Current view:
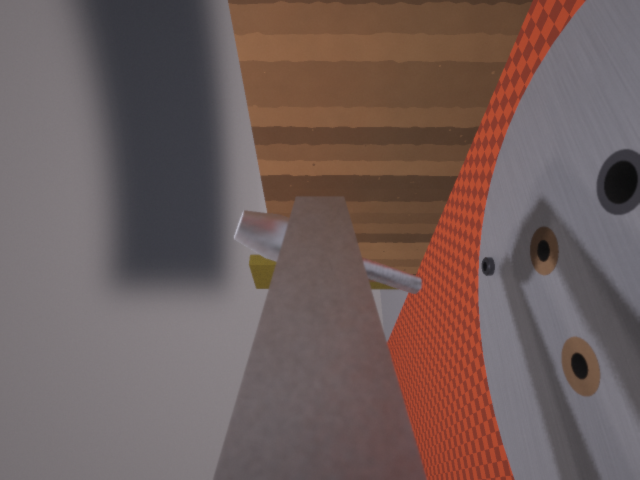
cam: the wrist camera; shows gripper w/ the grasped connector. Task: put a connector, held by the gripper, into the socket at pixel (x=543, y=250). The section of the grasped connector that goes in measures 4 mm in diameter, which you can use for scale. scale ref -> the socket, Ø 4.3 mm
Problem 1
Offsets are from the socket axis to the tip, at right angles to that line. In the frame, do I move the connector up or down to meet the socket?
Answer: up
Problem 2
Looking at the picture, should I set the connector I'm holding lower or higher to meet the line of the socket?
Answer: higher
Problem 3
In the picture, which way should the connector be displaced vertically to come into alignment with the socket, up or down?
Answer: Up
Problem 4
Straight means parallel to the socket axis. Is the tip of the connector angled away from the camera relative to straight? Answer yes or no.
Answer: yes
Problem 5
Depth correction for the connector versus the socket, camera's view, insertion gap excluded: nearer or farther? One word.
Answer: nearer
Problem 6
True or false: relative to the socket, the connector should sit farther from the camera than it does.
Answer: False
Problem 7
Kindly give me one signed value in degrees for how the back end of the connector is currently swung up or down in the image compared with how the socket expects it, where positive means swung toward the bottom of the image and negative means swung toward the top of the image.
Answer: -17°
